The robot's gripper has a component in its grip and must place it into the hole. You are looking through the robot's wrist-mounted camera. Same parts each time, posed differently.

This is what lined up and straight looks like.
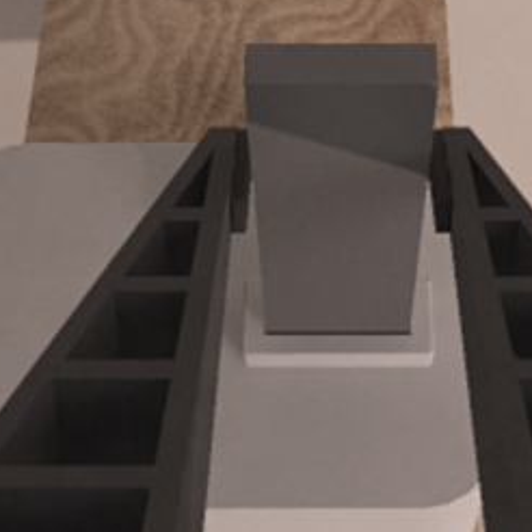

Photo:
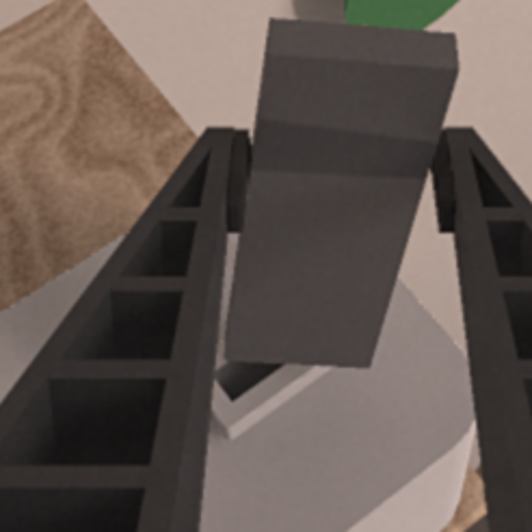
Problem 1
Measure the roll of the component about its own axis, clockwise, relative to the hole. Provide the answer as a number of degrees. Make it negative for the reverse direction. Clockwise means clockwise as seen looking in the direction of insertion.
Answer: 37.2
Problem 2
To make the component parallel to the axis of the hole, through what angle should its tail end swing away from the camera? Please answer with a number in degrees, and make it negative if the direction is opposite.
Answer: -6.2
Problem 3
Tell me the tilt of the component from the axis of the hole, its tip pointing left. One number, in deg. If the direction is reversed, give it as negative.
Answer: 8.4
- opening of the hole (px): [279, 345]
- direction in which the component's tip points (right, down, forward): [-0.13, 0.68, 0.72]
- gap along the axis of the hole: 8.1 mm
